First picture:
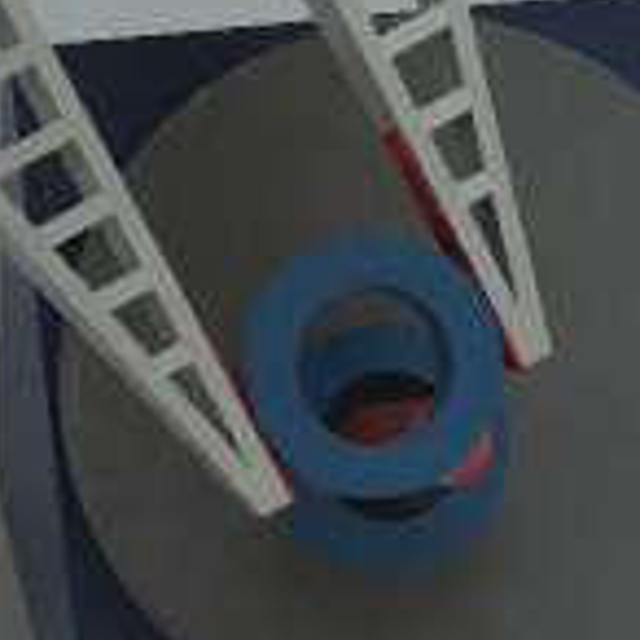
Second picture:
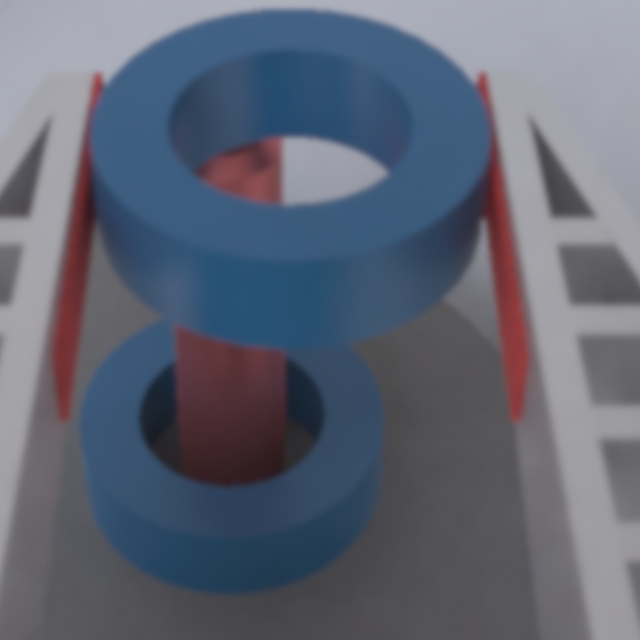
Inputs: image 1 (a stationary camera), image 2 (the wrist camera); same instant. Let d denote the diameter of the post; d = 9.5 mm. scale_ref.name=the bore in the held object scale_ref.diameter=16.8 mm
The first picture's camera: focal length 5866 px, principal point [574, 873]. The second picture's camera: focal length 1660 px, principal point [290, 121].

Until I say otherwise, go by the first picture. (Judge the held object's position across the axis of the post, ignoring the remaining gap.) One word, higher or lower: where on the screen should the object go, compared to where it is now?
lower

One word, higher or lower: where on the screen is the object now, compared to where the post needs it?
higher
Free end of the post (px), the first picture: [451, 440]
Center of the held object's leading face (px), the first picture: [359, 367]
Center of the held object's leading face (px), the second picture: [290, 212]
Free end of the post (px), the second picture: [222, 128]
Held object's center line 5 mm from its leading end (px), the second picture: [290, 158]
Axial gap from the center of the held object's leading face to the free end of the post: 2 mm
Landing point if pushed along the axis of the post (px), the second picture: [290, 229]
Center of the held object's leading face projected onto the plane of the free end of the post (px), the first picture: [356, 368]
